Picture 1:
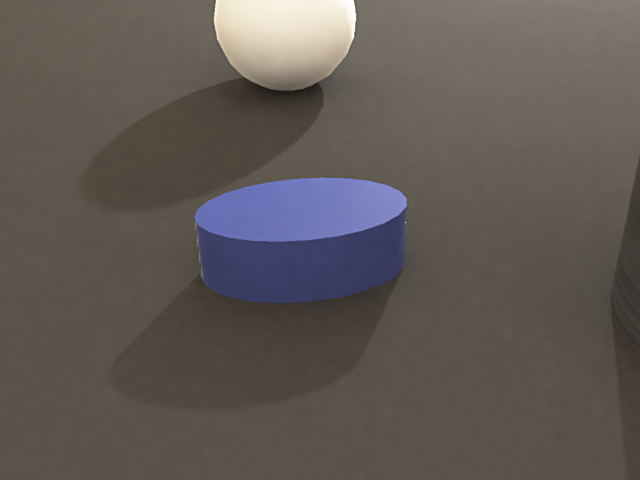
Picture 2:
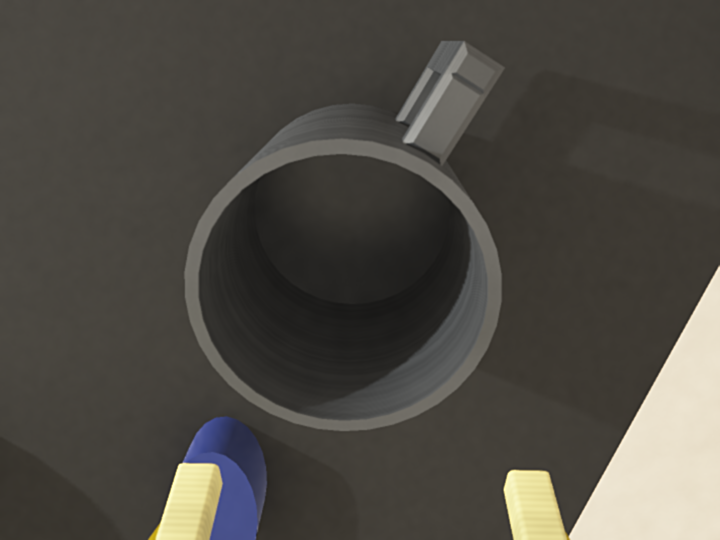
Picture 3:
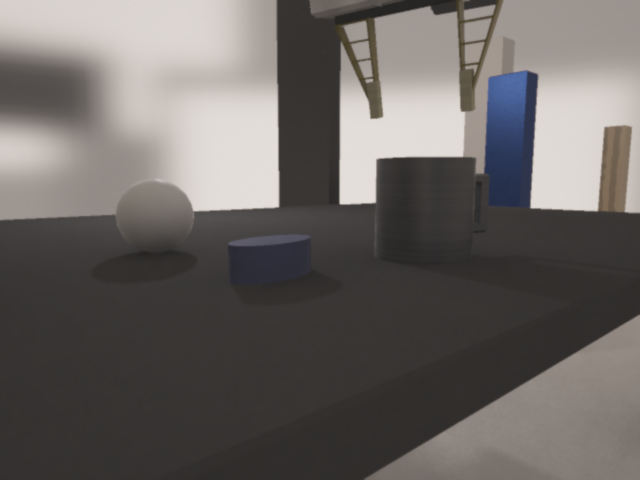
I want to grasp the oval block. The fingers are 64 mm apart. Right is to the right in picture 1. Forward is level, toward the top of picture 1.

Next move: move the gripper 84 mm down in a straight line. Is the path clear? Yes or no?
No
